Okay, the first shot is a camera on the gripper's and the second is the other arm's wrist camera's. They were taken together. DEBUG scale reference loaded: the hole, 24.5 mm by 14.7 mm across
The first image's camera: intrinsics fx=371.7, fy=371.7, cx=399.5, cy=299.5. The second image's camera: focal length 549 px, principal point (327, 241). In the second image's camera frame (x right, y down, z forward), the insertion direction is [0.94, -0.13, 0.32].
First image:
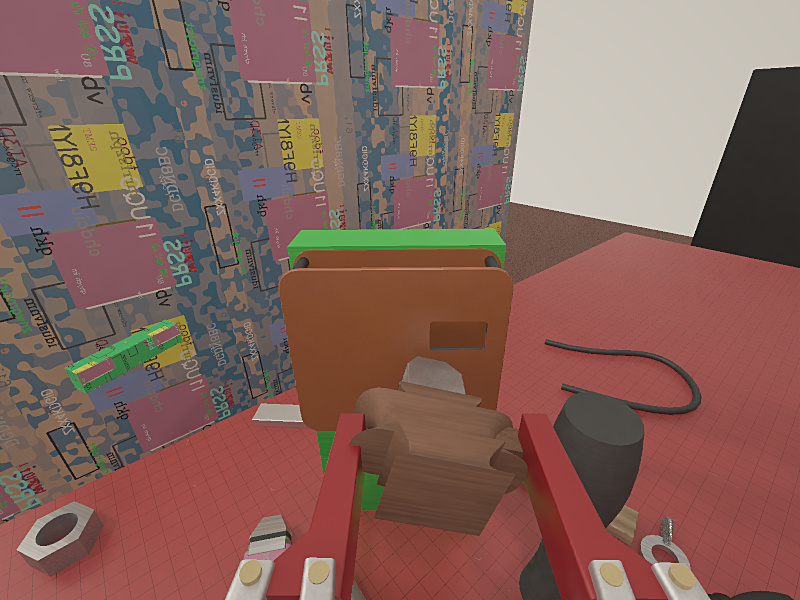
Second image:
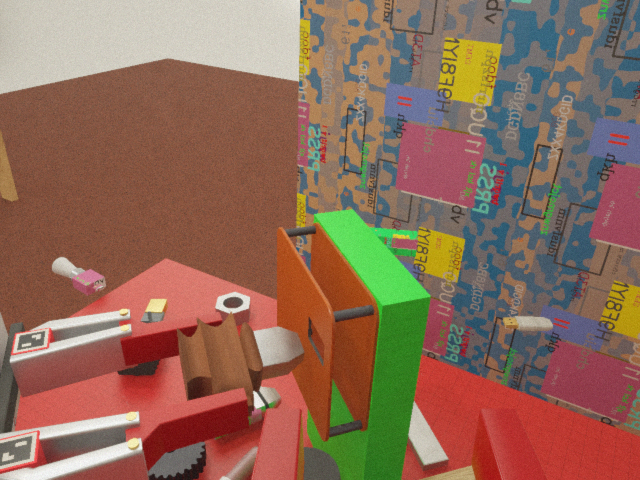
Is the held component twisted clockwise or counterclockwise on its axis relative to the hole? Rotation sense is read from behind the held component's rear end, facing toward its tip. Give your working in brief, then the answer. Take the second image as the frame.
Across its tip, its midline runs from (296, 336) to (303, 356)
Matched to the hole, that would run from (296, 339) to (304, 354)
So it's rolled about 15° clockwise
So: Clockwise
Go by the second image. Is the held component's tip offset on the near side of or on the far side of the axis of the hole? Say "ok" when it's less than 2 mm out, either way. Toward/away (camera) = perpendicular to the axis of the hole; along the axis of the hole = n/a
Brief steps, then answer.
The second image: tip at (300, 346), hole at (315, 340)
The first image: tip at (429, 365), hole at (457, 336)
Let g be the gap along the axis, d the offset away from the second image's camera, and s the offset downward in the second image
s ≈ 1.4 mm
In the second image it looks 8.8 mm out along the axis: 0.96 g + 0.27 d = 8.8
In the first image it looks -15.0 mm across the axis (right is positive): -0.89 d + 0.46 s = -15.0
Solving: g = 4.2 mm, d = 17.6 mm
So: Far side
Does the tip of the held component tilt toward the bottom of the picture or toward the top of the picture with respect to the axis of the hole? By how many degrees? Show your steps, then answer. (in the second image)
Tip at (300, 346)
50 mm back along its center line: (206, 365)
If it were straight, that would be at (206, 365)
The difference has a component of 0.0 px toward the top of the picture
At about 1.99 px/mm, that's 0.0 / 1.99 = 0.0 mm
Its rear end leans asin(0.0 / 50) = 0° that way
So: 0°
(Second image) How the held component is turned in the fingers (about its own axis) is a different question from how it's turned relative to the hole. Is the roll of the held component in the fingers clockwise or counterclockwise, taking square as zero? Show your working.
Across its tip, its midline runs from (296, 336) to (303, 356)
Square in the fingers, that would run from (296, 339) to (304, 354)
So it's rolled about 15° clockwise
So: Clockwise
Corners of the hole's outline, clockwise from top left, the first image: (429, 321), (488, 321), (484, 350), (429, 350)
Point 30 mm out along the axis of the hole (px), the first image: (468, 381)
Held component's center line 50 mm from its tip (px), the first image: (438, 462)
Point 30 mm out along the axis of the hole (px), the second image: (258, 352)
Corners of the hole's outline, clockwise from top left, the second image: (308, 315), (324, 344), (323, 367), (307, 337)
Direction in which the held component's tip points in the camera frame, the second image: [0.94, -0.13, 0.32]
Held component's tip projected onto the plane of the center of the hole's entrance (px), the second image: (307, 345)
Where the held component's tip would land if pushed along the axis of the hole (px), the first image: (428, 360)
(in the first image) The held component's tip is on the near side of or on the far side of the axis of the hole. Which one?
Far side
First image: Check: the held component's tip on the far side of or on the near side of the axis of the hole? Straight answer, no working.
Far side
